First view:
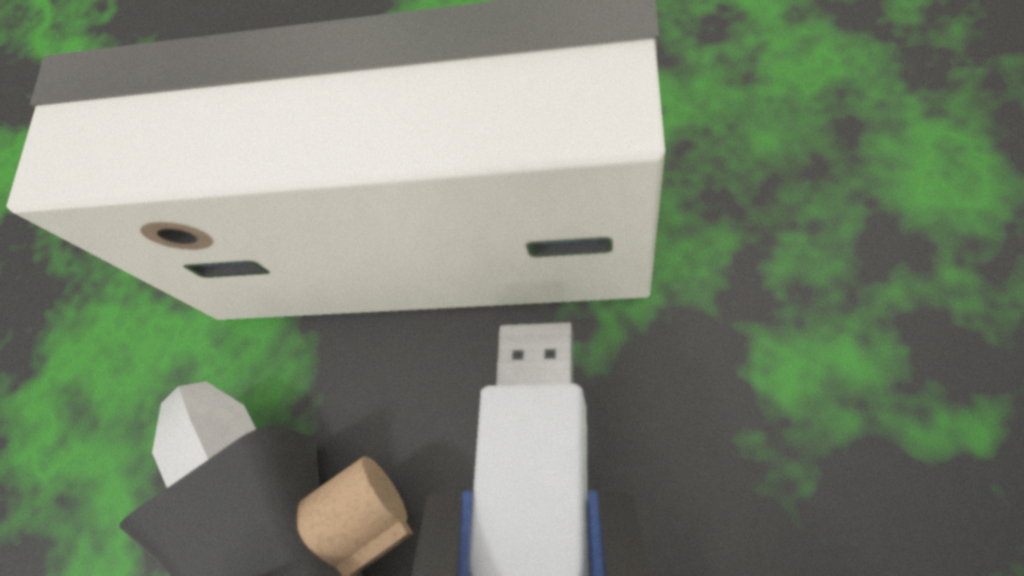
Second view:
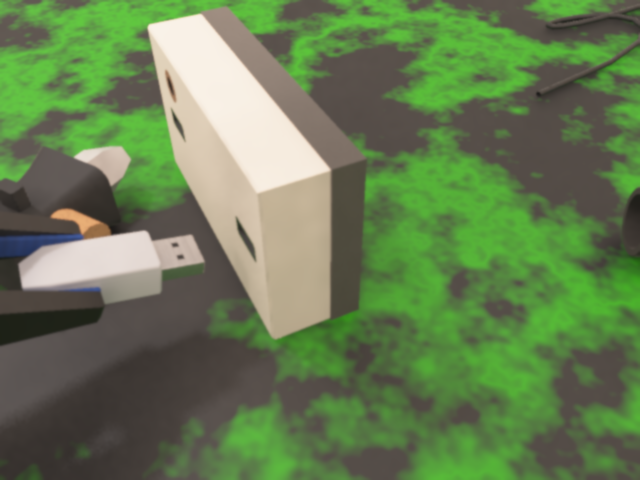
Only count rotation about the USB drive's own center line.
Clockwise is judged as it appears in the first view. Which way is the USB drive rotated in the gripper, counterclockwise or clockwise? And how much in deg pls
Counterclockwise, 10 deg
